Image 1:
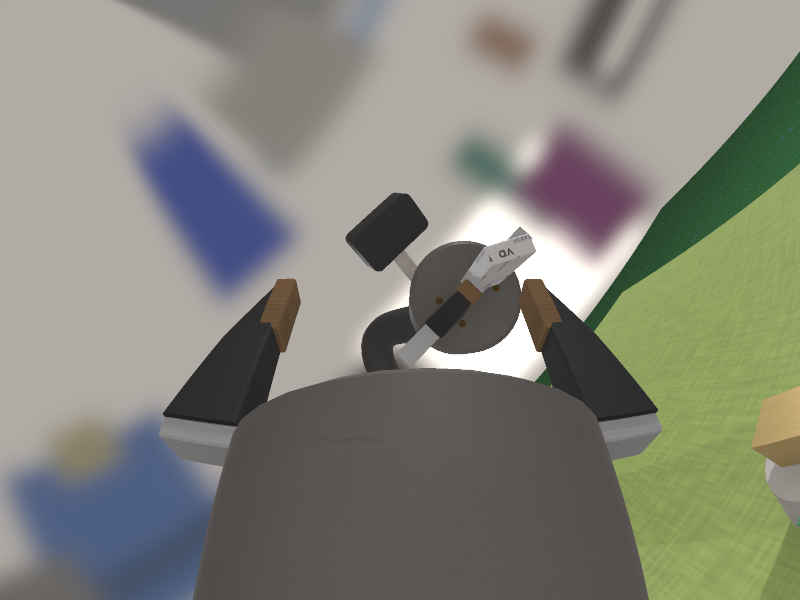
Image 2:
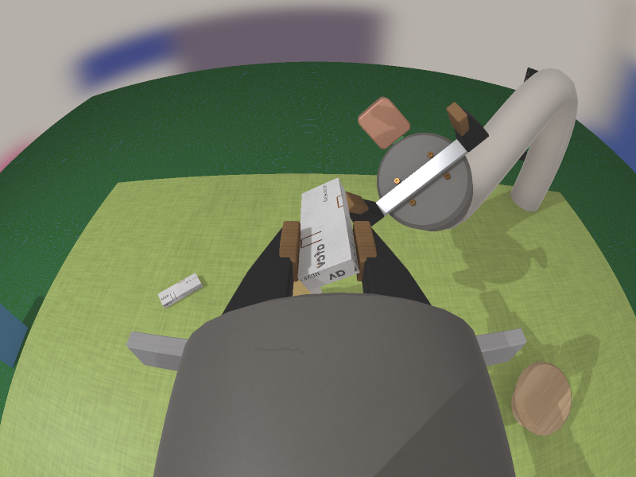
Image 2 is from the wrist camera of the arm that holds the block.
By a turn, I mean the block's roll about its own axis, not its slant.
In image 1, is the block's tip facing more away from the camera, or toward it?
Toward
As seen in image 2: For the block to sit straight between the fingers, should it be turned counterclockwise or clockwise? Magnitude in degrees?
27° clockwise
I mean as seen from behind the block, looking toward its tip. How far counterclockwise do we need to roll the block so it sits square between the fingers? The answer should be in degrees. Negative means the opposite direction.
-27
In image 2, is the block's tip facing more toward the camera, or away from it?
Away
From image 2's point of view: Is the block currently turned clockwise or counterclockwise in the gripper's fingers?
Counterclockwise
